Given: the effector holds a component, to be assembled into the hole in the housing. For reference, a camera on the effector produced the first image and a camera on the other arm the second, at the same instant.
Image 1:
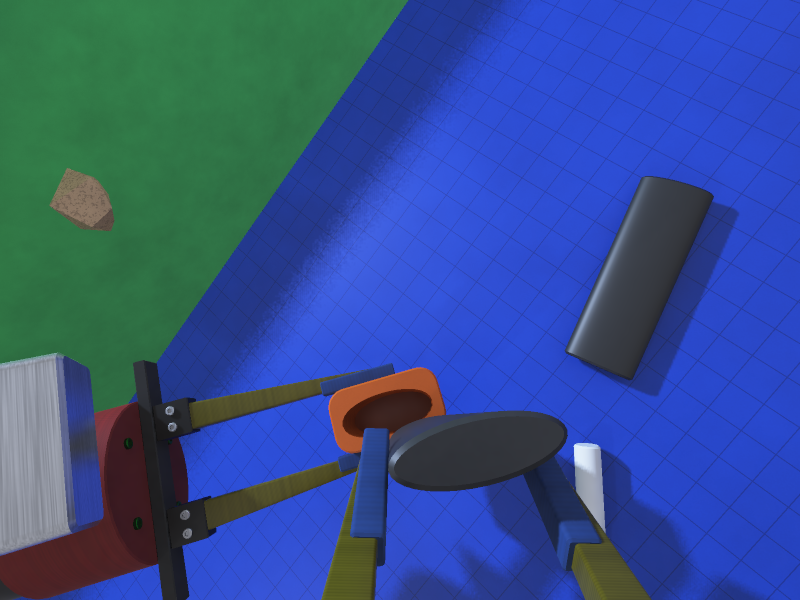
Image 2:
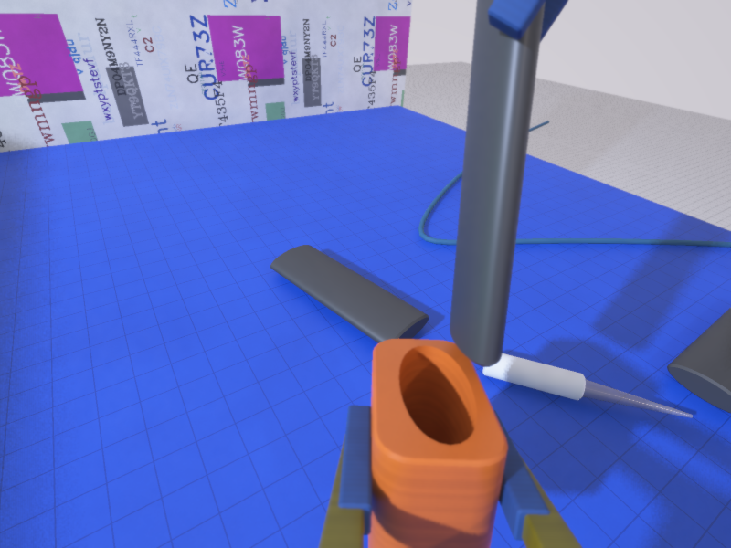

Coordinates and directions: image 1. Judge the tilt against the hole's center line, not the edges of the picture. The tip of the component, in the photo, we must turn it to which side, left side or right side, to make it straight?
right
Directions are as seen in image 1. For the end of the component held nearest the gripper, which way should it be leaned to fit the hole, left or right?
left
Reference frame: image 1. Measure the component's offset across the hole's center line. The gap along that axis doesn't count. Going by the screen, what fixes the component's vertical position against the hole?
Bring it higher
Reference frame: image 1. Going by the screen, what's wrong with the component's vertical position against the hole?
It's low
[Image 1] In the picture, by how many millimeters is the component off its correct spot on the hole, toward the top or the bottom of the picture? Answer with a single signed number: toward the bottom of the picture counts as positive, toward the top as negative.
+9 mm
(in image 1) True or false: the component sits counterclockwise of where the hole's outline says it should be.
False.
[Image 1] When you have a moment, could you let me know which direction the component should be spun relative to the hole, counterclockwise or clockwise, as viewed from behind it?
Counterclockwise
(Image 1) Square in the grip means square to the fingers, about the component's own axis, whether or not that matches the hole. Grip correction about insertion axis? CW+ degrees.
+13.7°
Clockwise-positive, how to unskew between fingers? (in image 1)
+13.7°
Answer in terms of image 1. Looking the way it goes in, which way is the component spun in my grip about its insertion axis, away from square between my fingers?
Counterclockwise
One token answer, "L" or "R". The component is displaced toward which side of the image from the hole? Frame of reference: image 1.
R
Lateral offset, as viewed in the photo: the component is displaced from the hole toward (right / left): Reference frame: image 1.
Right
